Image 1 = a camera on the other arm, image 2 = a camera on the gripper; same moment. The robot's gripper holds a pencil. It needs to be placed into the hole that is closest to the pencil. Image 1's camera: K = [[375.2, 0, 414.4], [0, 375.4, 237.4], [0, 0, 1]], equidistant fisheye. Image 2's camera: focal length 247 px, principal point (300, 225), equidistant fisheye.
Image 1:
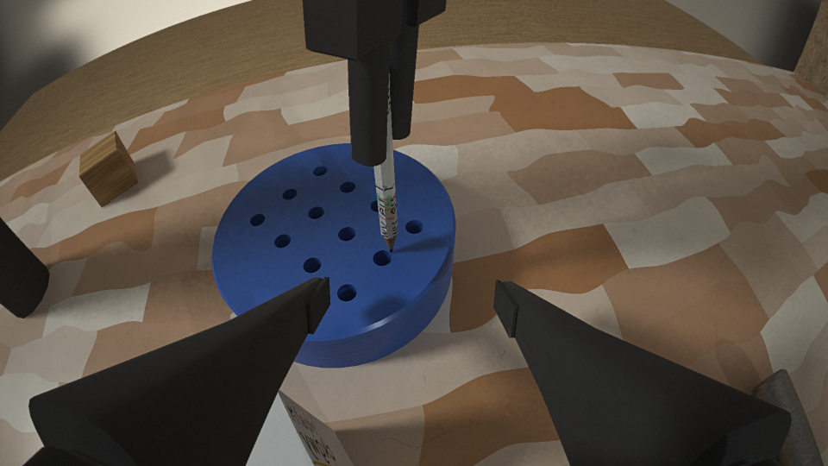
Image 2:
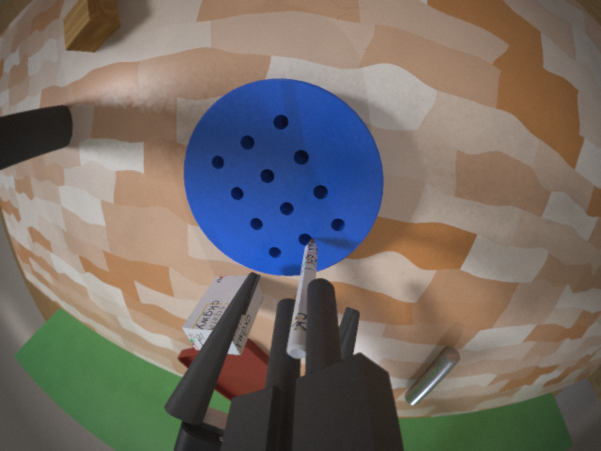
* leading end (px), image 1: (391, 252)
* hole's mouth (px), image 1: (382, 258)
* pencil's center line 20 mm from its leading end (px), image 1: (388, 220)
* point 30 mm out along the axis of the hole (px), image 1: (374, 211)
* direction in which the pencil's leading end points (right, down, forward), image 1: [0.01, 0.66, 0.75]
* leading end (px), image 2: (312, 238)
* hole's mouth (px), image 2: (305, 239)
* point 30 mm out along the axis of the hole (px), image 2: (298, 266)
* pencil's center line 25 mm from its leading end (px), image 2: (310, 258)
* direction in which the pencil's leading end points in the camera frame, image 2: [0.10, -0.38, 0.92]
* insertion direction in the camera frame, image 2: [0.14, -0.41, 0.90]
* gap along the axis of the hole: 0 mm
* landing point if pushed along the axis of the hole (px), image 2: (312, 238)
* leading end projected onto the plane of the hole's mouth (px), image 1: (391, 252)

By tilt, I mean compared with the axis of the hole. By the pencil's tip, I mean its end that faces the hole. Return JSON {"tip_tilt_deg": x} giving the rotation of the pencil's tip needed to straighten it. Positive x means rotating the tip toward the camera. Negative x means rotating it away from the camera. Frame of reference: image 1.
{"tip_tilt_deg": -3}

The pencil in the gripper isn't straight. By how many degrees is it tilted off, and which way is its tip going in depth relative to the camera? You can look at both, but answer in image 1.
3°, tip toward the camera

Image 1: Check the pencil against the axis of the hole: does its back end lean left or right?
right

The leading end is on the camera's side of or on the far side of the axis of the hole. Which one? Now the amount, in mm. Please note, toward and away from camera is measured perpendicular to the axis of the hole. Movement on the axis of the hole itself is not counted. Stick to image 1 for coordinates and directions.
2 mm to the far side
